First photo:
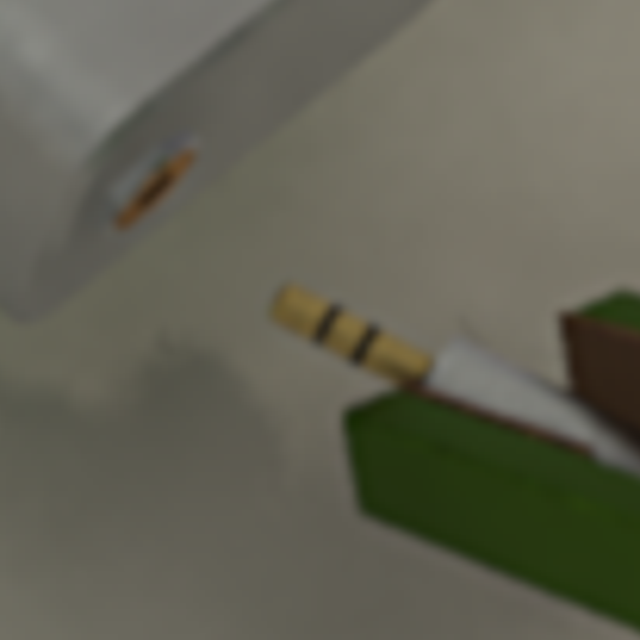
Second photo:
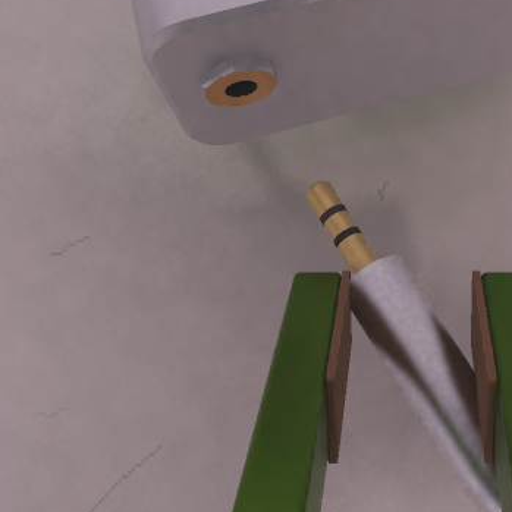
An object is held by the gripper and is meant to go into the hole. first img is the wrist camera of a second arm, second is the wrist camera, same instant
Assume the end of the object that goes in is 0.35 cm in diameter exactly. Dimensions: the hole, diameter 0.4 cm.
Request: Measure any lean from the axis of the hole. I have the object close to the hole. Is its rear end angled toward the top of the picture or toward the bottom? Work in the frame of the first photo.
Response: Top
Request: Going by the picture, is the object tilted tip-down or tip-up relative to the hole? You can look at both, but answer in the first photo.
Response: tip-down
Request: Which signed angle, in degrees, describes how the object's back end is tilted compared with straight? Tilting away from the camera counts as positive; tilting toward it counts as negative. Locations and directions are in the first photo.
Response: +3.6°
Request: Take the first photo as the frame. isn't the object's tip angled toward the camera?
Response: yes
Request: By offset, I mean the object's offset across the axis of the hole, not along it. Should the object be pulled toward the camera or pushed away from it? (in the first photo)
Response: pulled
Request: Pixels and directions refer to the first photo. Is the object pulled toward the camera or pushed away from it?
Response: pushed
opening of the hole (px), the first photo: x=155, y=189
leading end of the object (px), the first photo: x=276, y=298
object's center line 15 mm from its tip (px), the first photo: x=440, y=384
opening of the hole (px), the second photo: x=241, y=88
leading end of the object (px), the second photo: x=316, y=187
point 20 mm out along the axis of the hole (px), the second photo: x=277, y=241
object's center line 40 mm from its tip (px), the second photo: x=491, y=468
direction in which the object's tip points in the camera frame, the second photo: [-0.52, -0.75, 0.40]
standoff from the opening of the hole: 1.16 cm
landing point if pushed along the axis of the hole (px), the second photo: x=295, y=106
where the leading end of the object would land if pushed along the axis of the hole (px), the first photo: x=177, y=202
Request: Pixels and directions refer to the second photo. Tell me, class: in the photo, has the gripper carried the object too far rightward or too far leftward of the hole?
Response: It has carried it too far rightward.
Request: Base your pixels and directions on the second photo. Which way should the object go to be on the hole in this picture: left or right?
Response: left
